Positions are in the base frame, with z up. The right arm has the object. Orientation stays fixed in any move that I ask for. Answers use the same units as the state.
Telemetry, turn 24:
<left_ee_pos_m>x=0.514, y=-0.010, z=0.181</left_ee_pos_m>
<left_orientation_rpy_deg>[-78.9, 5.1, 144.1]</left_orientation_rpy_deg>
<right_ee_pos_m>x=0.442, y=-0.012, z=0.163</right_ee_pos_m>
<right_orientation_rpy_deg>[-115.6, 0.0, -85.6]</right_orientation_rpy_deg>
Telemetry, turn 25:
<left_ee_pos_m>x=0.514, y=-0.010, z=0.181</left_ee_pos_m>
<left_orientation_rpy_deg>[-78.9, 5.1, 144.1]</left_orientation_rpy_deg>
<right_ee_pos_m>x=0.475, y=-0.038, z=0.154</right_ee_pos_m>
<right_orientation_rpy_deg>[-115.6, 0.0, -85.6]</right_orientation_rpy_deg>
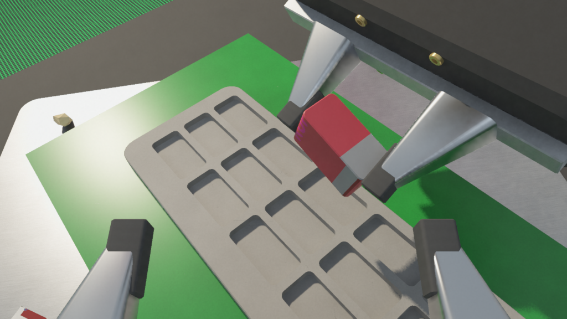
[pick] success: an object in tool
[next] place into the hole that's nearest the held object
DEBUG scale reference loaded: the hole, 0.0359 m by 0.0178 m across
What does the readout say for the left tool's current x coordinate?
0.514 m
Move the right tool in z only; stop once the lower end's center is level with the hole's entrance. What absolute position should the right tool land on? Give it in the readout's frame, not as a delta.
x=0.475, y=-0.038, z=0.117
